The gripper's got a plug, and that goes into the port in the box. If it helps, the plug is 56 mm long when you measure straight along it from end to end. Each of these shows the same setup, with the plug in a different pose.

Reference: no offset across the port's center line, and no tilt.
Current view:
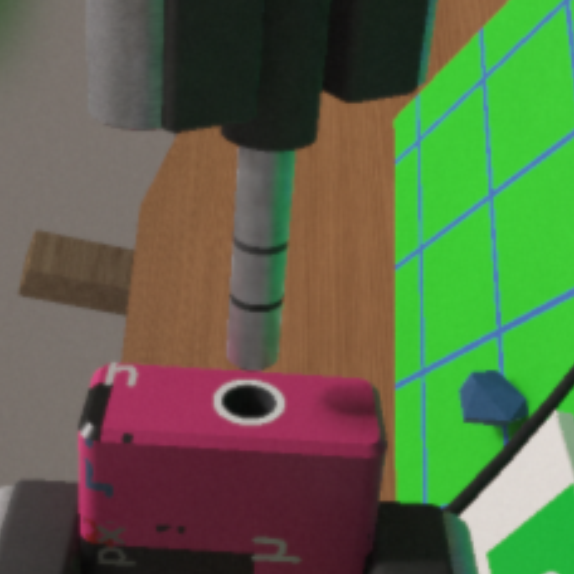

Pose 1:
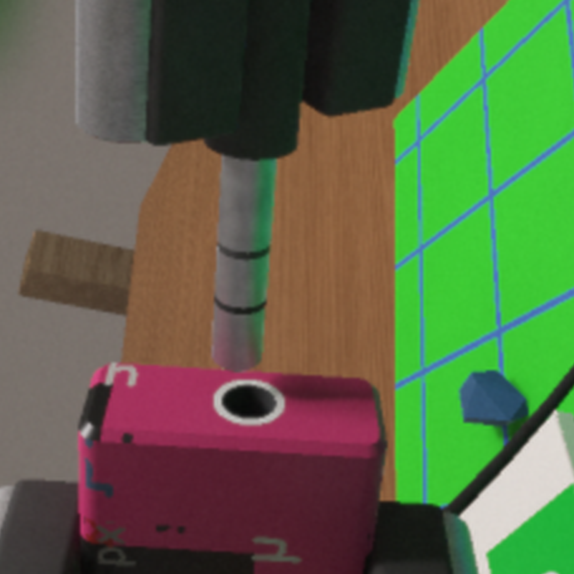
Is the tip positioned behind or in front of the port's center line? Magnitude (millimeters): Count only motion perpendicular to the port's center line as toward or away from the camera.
behind, 3.0 mm
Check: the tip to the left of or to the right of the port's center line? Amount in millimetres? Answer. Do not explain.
left, 1.9 mm
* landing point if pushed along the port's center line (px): (234, 386)
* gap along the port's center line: 3.7 mm

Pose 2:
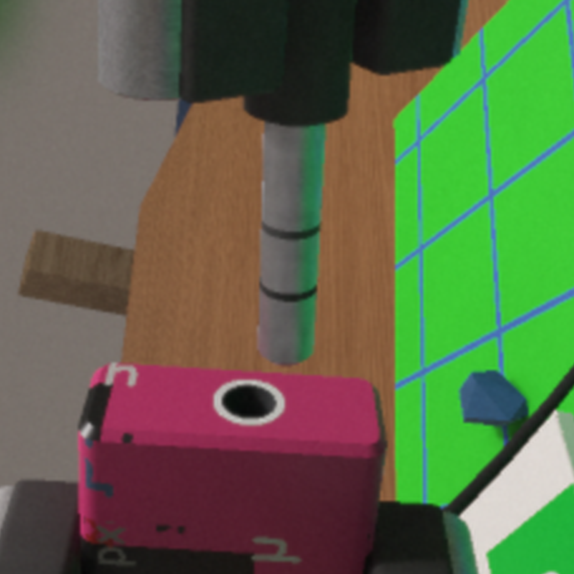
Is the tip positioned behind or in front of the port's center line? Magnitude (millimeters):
in front, 5.7 mm
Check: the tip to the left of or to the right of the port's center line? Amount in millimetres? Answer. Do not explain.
right, 3.9 mm
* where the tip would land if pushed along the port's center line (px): (278, 434)
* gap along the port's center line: 11.4 mm

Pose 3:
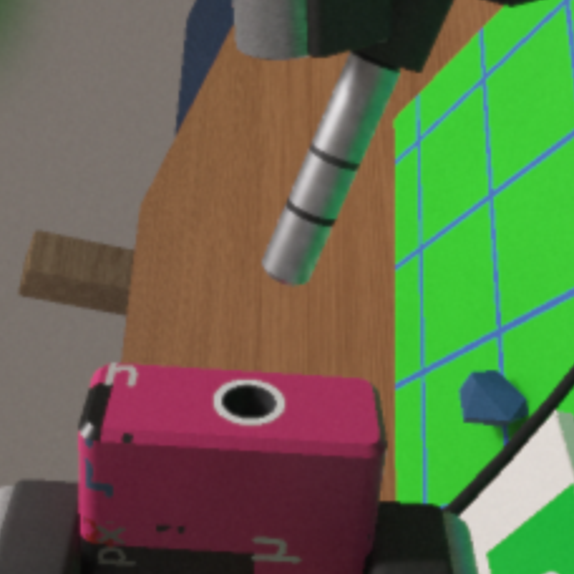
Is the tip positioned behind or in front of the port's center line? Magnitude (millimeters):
behind, 6.1 mm
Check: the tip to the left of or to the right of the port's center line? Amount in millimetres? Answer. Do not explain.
right, 3.0 mm
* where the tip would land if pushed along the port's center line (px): (274, 374)
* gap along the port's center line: 14.7 mm

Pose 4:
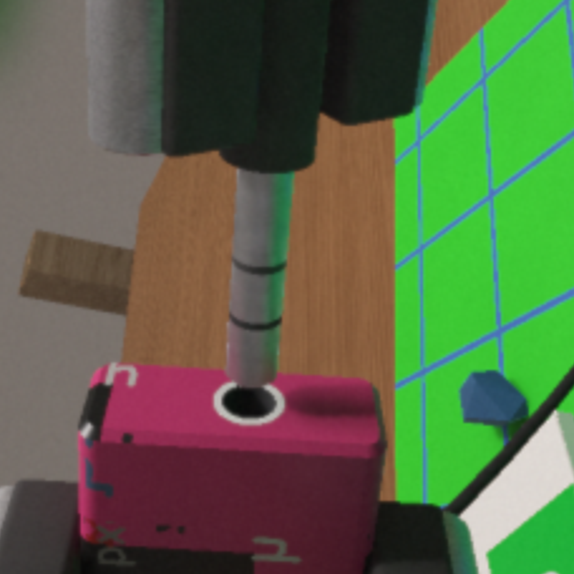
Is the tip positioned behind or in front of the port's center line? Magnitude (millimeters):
0.0 mm
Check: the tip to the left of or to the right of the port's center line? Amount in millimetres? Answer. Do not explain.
0.0 mm
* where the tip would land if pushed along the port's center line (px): (249, 401)
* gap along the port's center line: 3.6 mm

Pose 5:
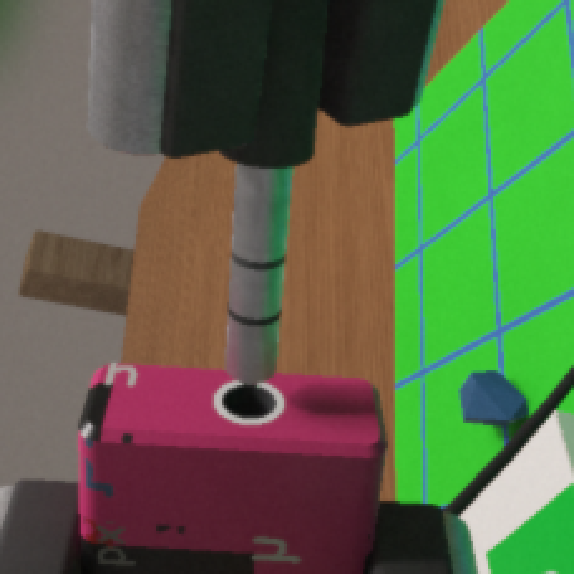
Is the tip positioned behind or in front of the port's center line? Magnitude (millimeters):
behind, 0.2 mm
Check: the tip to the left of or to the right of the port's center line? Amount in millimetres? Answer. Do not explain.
left, 0.1 mm
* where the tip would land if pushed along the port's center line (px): (248, 400)
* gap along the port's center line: 4.1 mm

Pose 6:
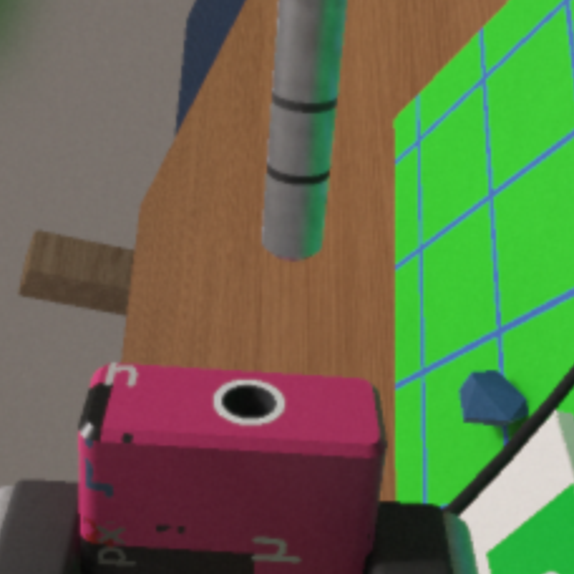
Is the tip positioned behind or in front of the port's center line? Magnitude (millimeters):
in front, 9.1 mm
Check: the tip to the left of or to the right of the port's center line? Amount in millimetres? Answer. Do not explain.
right, 3.4 mm
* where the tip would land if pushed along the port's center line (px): (273, 453)
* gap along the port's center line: 26.7 mm

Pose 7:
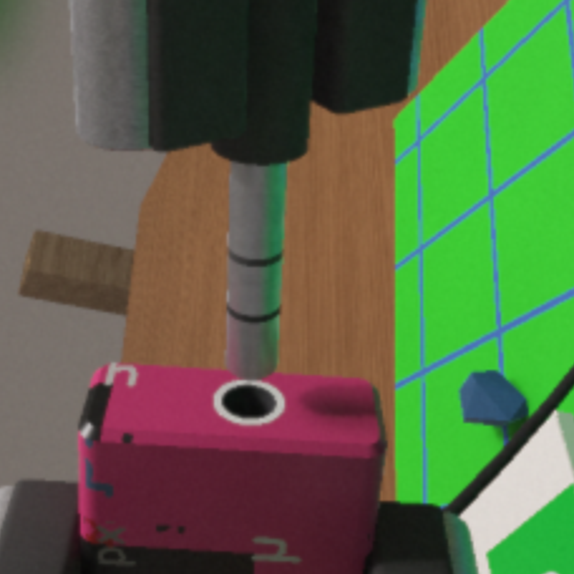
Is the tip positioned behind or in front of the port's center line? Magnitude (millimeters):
0.0 mm
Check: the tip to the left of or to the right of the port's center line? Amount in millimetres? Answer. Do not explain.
0.0 mm
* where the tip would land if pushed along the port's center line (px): (249, 401)
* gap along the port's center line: 4.8 mm
